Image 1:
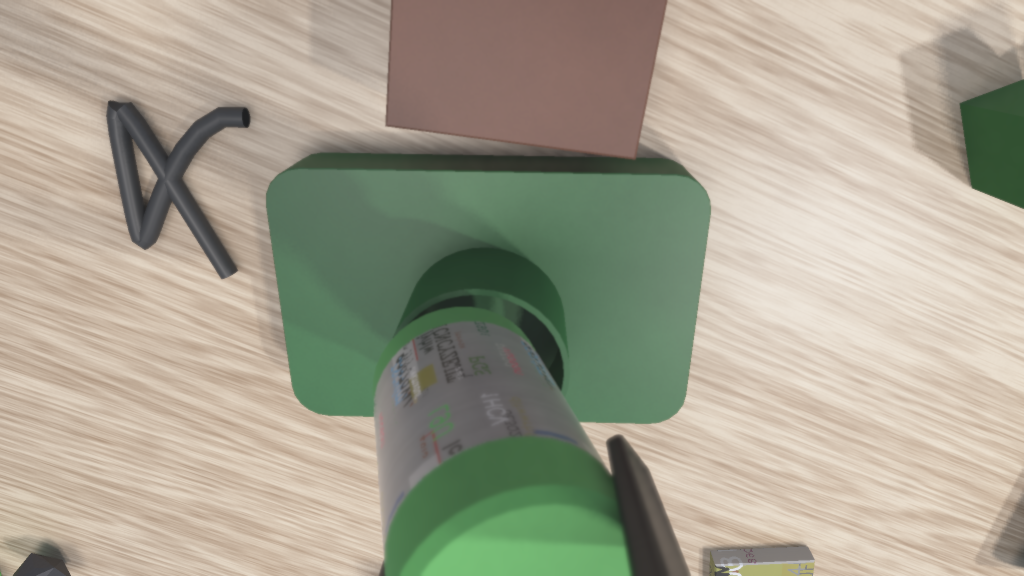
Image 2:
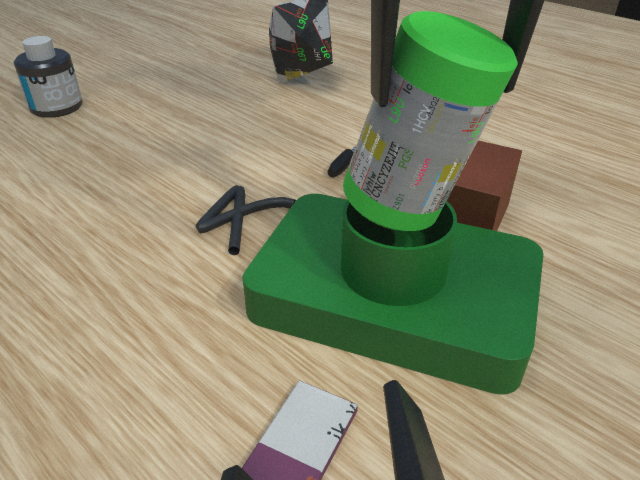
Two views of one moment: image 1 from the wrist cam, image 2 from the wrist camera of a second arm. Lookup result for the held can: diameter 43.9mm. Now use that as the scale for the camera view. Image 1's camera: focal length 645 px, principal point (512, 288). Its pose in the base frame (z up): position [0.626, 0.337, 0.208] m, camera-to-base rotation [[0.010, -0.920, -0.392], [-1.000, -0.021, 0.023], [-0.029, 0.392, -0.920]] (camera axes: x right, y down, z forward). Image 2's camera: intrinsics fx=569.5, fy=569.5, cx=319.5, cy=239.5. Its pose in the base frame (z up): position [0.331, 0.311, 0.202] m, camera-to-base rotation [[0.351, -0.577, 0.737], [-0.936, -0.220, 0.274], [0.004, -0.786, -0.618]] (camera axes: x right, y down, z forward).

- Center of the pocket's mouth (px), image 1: (478, 373)
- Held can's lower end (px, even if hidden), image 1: (456, 380)
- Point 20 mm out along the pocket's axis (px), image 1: (471, 415)
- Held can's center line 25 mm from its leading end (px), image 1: (473, 432)
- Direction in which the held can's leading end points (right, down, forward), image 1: [-0.23, -0.34, 0.91]
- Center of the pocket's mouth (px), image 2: (399, 214)
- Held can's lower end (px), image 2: (389, 200)
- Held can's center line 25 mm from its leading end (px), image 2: (410, 154)
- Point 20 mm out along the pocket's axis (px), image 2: (403, 175)
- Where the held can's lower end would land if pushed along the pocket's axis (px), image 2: (388, 210)
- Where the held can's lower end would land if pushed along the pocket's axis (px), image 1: (458, 370)
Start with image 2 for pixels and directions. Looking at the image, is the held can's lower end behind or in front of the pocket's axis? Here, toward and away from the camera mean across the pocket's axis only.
Behind
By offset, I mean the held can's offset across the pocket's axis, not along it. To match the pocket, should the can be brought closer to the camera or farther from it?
Closer
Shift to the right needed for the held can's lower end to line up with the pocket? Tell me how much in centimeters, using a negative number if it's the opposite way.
0.50
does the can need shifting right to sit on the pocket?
yes
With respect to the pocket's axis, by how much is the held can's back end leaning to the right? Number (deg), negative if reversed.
15.2
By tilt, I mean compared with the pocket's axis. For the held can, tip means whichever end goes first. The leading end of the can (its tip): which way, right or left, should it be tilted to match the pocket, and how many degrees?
Right, 15.2°
